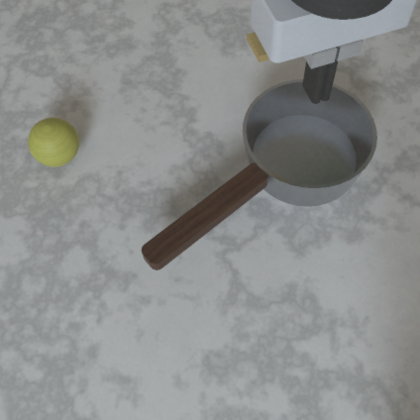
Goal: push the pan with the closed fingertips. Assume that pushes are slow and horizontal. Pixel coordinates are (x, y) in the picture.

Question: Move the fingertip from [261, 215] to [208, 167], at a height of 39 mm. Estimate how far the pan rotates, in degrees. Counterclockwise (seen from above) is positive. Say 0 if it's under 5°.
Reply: -32
